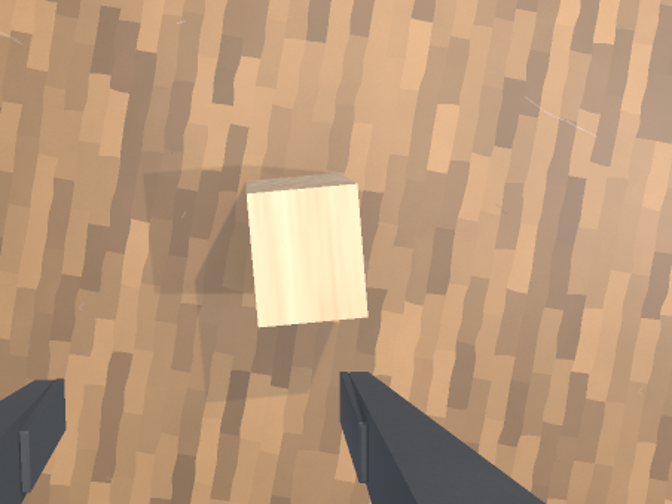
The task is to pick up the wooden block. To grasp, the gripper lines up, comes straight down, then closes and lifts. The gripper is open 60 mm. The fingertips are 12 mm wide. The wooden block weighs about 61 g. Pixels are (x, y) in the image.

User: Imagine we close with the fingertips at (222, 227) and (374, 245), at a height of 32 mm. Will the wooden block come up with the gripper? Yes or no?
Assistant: Yes
